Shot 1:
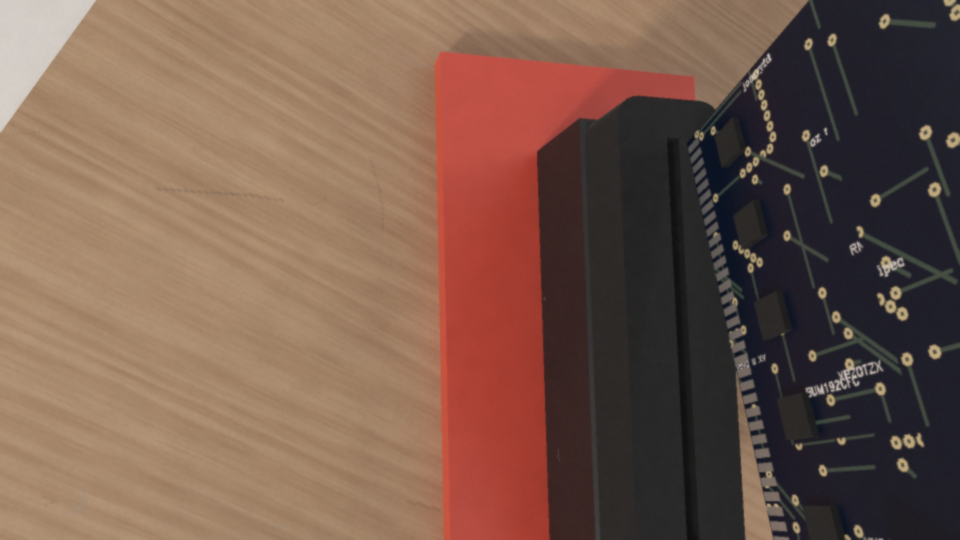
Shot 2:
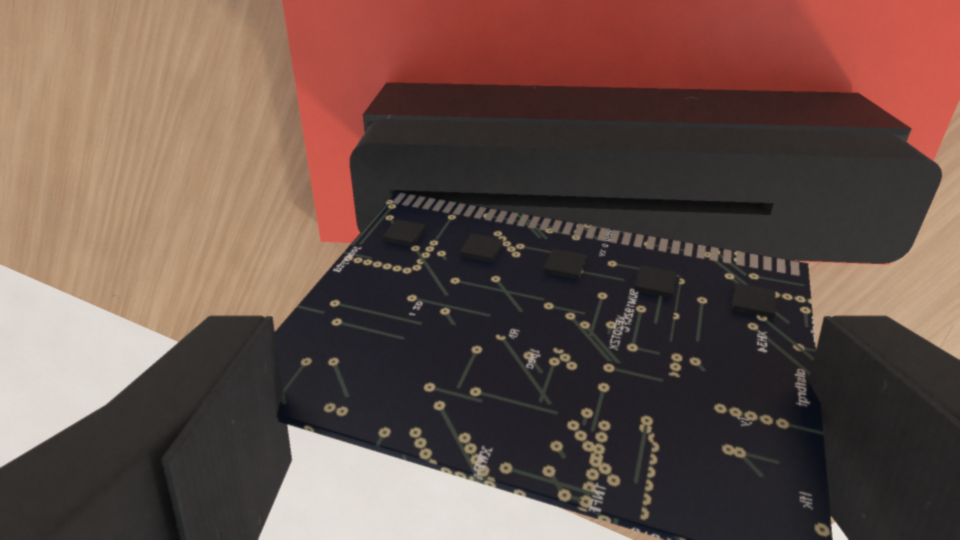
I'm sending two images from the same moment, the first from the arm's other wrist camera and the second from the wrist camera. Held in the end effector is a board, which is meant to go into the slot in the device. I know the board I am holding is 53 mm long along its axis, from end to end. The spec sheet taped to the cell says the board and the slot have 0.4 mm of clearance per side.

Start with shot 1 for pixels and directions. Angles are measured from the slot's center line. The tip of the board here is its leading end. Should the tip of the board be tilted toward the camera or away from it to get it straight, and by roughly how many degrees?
Toward the camera, 7.1°
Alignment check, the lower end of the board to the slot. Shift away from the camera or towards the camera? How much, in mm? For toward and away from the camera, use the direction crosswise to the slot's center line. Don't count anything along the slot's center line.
Towards, 1.1 mm
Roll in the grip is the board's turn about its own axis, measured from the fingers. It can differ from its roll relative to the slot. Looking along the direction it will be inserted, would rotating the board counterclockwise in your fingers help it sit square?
No
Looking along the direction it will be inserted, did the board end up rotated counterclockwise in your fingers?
Yes
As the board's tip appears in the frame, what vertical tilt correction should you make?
Tip tilted up
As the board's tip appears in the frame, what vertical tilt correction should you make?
Tip tilted up
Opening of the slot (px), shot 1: (682, 336)
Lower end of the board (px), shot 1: (733, 338)
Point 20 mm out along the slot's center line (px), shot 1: (762, 337)
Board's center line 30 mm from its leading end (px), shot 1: (871, 274)
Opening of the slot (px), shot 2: (577, 202)
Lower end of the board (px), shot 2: (582, 227)
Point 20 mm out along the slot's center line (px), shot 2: (583, 255)
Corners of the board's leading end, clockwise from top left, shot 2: (403, 192), (798, 260), (795, 268), (404, 199)
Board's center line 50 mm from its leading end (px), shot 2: (490, 461)
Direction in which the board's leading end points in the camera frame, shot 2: [0.34, -0.60, 0.72]
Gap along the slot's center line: 12.1 mm
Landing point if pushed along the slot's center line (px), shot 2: (578, 197)
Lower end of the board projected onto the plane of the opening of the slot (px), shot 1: (688, 337)
